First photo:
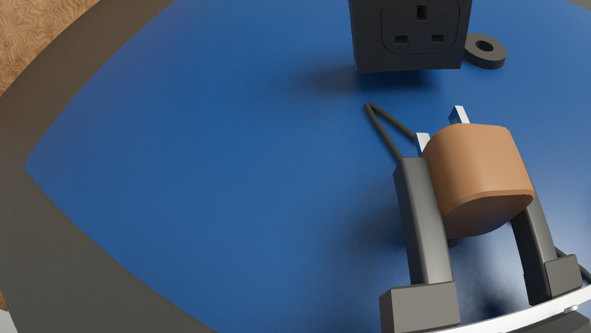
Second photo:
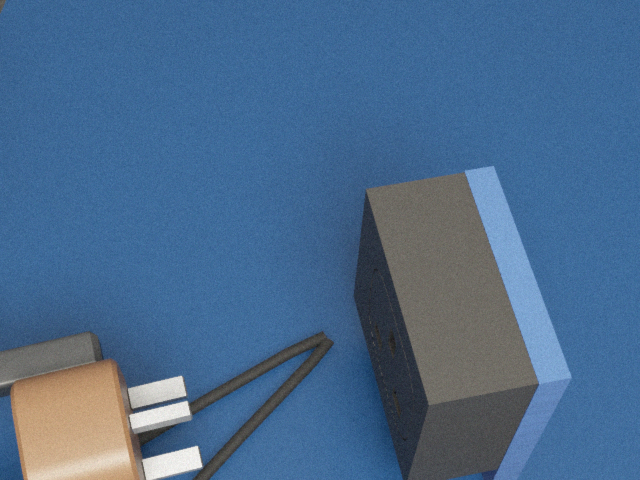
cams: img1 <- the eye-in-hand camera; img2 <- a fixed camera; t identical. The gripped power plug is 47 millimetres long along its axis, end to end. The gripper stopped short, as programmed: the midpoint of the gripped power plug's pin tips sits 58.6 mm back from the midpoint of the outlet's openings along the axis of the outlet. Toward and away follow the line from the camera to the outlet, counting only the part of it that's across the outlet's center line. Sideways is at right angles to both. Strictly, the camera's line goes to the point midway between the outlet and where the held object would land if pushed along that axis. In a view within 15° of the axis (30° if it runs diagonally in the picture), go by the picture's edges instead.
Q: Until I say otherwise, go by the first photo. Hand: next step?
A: Swing the gripped power plug's tail end 2 degrees towards the camera, pivoting on its tip. Turn it 11 degrees counterclockwise, as seen from its tail end. Move the gripped power plug 7.0 mm right and 14.5 mm towards the camera. Then push it straight in.
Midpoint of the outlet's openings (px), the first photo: [420, 25]
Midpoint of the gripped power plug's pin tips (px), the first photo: [448, 122]
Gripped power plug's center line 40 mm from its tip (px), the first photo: [475, 202]
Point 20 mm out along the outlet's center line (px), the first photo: [431, 44]
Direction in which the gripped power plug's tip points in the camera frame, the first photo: [0.01, -0.84, 0.55]
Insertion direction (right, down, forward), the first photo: [0.05, -0.83, 0.55]
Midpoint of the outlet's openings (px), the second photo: [389, 354]
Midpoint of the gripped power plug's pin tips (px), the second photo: [192, 415]
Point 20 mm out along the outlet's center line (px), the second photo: [322, 367]
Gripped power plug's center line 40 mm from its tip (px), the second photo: [56, 448]
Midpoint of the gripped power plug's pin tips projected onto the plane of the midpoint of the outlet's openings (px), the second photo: [385, 378]
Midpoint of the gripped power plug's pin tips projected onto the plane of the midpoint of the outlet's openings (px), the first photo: [419, 48]
